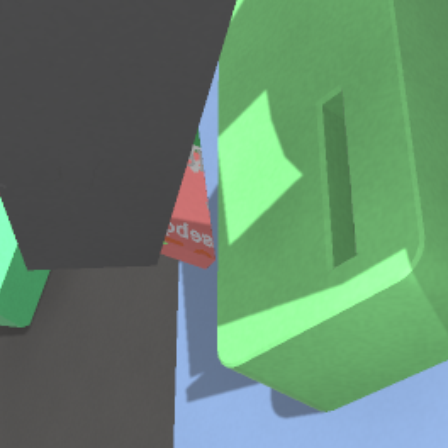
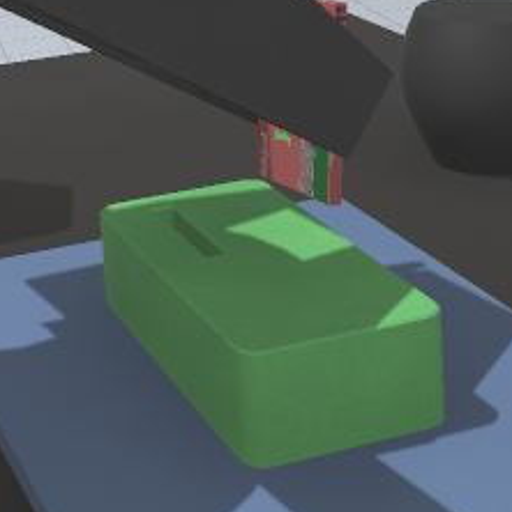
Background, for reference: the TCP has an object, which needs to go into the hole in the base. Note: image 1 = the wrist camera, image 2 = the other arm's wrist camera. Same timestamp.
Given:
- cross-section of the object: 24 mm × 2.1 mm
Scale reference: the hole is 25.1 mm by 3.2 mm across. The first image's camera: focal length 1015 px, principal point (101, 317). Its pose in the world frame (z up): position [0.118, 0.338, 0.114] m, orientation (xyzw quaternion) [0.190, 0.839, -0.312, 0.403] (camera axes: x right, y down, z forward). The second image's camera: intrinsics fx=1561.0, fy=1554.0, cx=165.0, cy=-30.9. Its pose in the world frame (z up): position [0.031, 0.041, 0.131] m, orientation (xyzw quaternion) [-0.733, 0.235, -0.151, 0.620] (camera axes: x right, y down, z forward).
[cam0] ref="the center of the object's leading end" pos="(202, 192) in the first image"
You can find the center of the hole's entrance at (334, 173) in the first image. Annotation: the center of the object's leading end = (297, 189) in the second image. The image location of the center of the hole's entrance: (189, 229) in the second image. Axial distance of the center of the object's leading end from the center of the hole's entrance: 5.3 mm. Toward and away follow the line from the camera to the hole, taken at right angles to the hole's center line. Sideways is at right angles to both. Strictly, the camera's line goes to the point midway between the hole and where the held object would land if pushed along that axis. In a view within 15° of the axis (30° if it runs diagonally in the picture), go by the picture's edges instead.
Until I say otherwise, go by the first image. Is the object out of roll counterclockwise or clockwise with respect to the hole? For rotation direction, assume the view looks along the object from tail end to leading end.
counterclockwise
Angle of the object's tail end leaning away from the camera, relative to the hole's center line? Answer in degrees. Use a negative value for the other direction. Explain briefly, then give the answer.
If it were straight, the object would be seen about 60° from end-on
It's seen about 62° from end-on
Its tail end leans 62 - 60 = 2° away from the camera, so its leading end points toward the camera
Answer: 2
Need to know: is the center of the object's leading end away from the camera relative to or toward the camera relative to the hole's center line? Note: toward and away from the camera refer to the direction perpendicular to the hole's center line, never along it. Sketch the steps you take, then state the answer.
The first image: leading end at (202, 192), hole at (334, 173)
The second image: leading end at (297, 189), hole at (189, 229)
Let g be the gap along the axis, d the offset away from the first image's camera, and s the offset downward in the first image
s ≈ 10.2 mm
In the first image it looks 12.7 mm out along the axis: 0.81 g + 0.59 d - 0.03 s = 12.7
In the second image it looks 5.2 mm out along the axis: 0.94 g - 0.18 d + 0.29 s = 5.2
Solving: g = 5.2 mm, d = 14.9 mm
Answer: away
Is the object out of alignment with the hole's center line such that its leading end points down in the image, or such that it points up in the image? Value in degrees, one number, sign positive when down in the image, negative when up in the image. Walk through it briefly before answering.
Leading end at (202, 192)
10 mm back along its center line: (136, 166)
If it were straight, that would be at (142, 157)
The difference has a component of 10.7 px down in the image
At about 8.1 px/mm, that's 10.7 / 8.1 = 1.3 mm
Its tail end leans asin(1.3 / 10) = 7° that way, so its leading end points up in the image
Answer: -7
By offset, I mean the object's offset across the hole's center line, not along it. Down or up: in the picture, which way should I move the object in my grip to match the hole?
up
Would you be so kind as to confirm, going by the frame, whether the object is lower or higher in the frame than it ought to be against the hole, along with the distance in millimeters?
Lower, 10.2 mm
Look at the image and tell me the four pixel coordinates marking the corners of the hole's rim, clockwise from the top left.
(319, 102), (338, 88), (352, 253), (330, 266)
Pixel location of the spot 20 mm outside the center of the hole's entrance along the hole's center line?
(207, 91)
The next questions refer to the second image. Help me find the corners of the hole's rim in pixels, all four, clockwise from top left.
(154, 208), (172, 205), (226, 252), (207, 255)
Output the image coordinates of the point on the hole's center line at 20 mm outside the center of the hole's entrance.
(180, 111)
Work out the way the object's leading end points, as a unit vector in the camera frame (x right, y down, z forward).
[-0.02, 1.00, 0.09]
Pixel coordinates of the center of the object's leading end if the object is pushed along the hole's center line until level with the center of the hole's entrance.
(298, 219)
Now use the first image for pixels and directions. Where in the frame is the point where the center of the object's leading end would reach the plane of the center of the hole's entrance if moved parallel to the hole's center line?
(232, 209)
